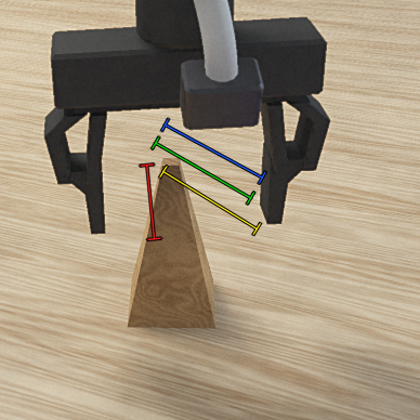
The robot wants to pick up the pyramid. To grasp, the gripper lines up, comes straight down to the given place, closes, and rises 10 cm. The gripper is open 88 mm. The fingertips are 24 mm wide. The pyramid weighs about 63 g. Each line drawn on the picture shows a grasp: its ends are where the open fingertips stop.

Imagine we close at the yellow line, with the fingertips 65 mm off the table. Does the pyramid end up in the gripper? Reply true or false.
false
